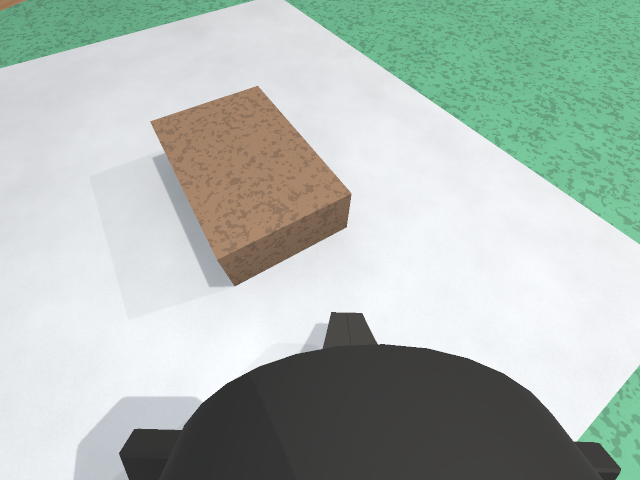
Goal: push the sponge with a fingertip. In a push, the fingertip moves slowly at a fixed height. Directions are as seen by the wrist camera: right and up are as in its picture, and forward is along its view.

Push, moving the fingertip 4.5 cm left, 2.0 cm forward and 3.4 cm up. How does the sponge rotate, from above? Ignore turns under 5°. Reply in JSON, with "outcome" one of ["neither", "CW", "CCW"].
{"outcome": "CW"}
